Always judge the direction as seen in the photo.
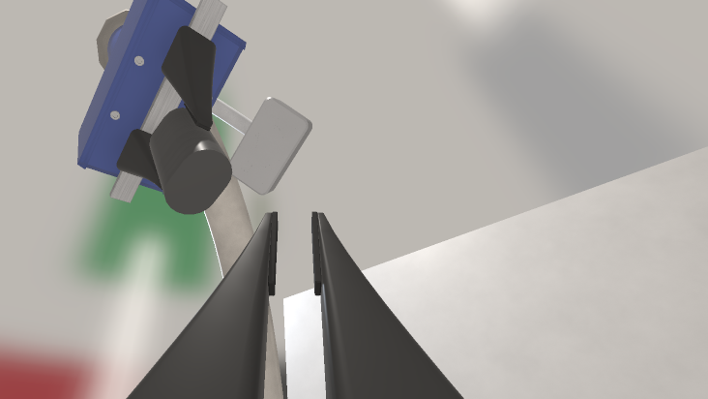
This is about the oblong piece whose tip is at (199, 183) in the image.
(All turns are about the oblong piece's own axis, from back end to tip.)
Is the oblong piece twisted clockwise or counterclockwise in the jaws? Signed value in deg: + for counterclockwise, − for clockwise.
-8.8

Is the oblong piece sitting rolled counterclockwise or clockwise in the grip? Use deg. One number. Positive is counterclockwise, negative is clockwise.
-8.8
